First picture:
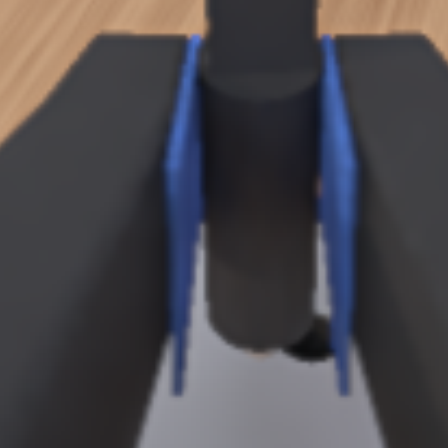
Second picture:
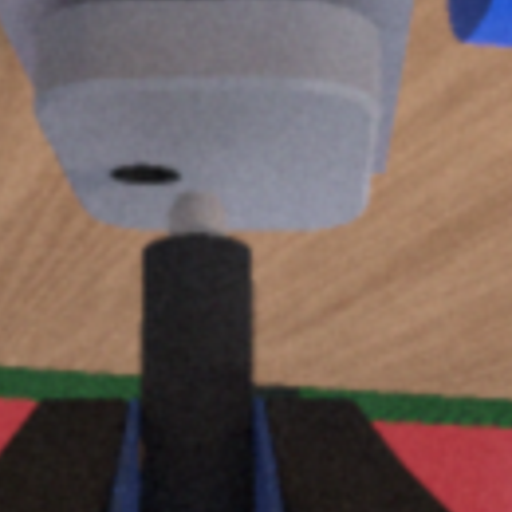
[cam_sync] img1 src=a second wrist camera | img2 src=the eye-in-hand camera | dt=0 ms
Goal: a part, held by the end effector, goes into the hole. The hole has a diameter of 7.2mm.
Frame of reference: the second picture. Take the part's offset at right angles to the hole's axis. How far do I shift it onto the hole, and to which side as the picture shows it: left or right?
6 mm to the left
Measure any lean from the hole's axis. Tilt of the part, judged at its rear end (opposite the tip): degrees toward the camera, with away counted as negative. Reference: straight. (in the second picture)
6°
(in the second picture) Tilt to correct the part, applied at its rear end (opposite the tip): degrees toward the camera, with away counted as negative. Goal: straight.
-6°
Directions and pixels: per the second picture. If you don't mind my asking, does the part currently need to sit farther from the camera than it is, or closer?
farther
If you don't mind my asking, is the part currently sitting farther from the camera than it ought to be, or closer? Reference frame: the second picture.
closer
